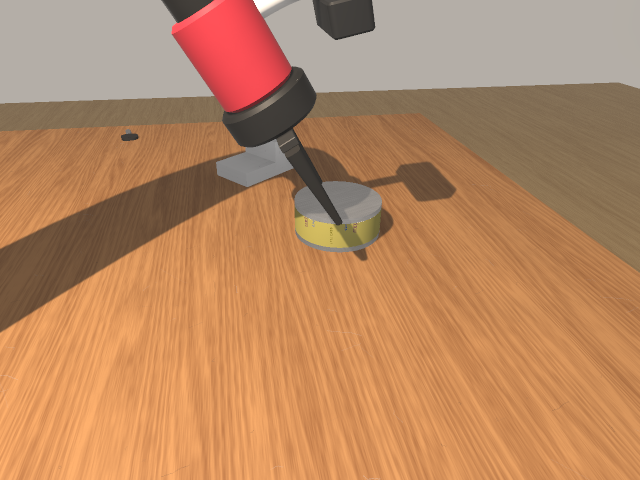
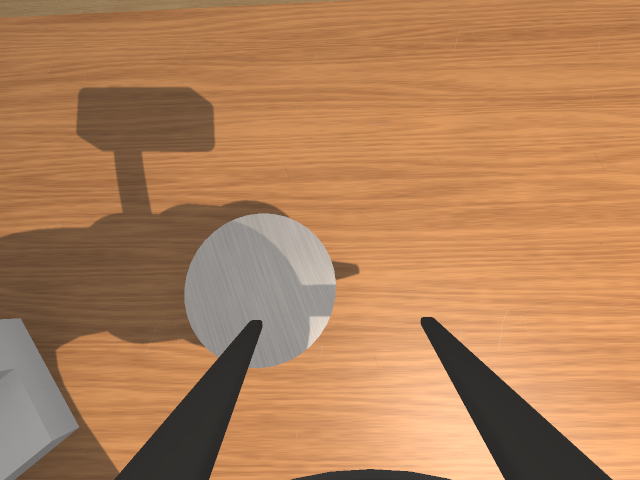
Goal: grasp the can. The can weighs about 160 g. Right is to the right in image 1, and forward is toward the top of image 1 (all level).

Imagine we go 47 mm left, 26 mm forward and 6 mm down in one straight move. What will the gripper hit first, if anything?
Nothing
